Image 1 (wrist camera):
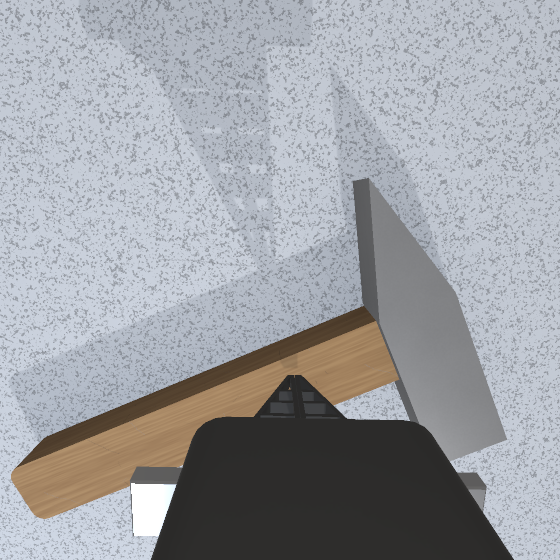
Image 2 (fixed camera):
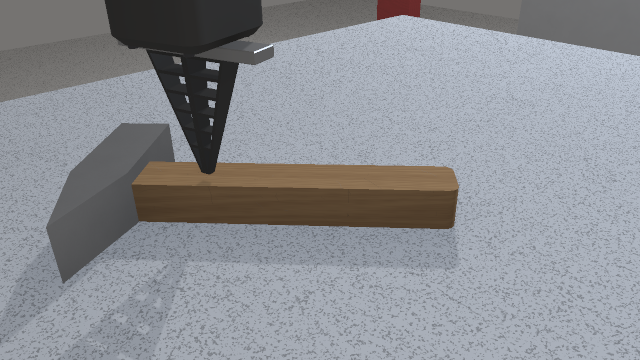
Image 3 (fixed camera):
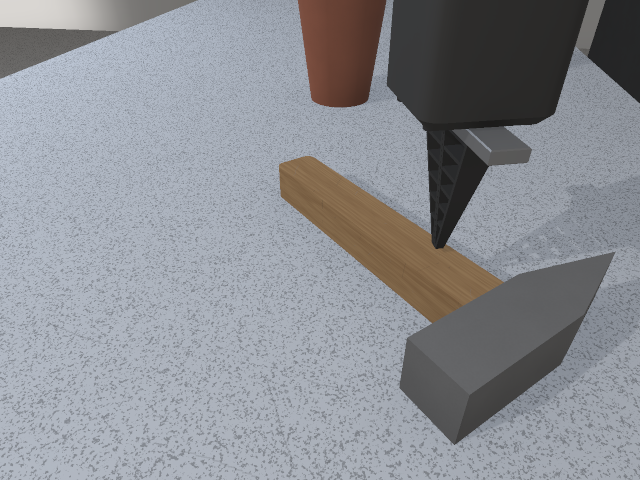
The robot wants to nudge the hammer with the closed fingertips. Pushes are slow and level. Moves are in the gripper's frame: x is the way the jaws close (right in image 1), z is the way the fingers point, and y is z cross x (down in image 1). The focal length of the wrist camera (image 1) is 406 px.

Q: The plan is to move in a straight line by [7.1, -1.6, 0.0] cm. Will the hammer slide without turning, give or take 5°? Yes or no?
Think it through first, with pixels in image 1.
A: The push goes from [294, 379] to [467, 347].
In image 1, it goes mostly right.
The center of mass is at [400, 345]. Projected to the push's height, it's at [409, 355].
The push's line passes through the center of mass.
Pushing right, through the center of mass, slides it with almost no turn.
Answer: Yes
